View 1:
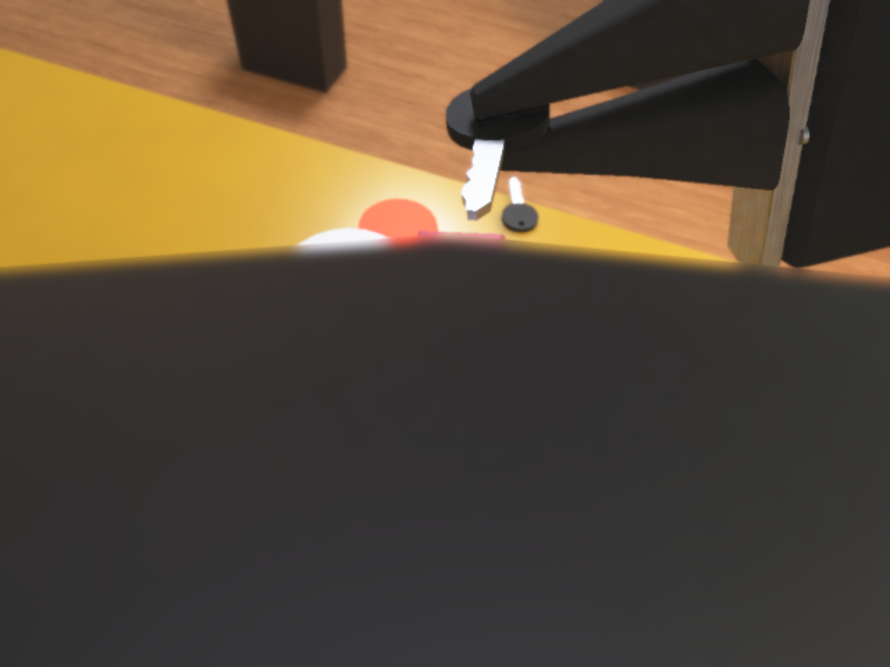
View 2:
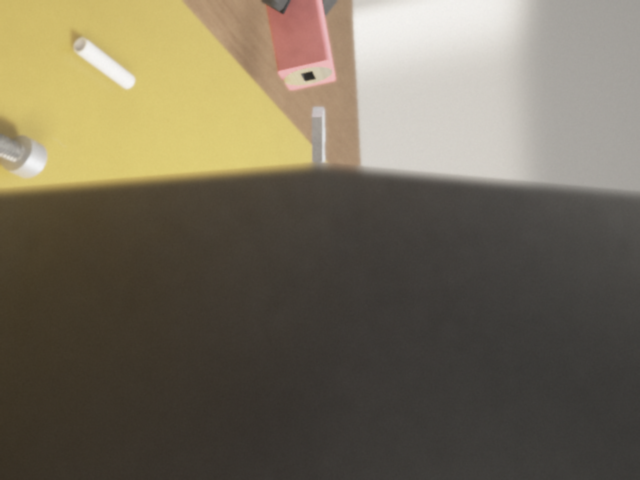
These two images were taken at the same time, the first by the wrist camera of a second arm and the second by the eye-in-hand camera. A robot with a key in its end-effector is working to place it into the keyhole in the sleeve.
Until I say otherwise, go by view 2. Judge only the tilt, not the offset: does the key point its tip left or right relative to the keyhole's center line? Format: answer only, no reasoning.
Right
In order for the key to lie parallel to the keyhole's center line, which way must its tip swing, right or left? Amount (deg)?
Left, 10.4°
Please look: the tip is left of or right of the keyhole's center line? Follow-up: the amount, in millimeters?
Right, 1 mm
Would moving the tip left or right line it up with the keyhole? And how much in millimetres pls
Left, 1 mm
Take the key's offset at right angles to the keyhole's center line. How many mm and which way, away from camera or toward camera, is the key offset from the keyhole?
1 mm toward the camera.
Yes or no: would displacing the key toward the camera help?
No
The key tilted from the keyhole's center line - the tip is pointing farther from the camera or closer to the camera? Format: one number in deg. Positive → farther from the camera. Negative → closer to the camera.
0.7
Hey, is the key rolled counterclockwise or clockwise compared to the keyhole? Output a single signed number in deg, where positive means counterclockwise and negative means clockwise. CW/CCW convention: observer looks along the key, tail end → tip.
-1.5
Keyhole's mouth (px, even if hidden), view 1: (463, 253)
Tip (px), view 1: (471, 215)
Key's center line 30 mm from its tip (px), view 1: (493, 131)
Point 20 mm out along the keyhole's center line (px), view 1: (476, 177)
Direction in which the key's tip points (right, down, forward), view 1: [-0.19, 0.75, -0.63]
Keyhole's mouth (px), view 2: (308, 76)
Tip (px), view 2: (318, 108)
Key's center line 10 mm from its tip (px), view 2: (318, 147)
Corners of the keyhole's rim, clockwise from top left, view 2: (300, 73), (312, 70), (316, 79), (304, 81)
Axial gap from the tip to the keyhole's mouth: 9 mm
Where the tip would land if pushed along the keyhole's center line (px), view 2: (312, 74)
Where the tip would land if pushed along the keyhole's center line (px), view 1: (466, 249)
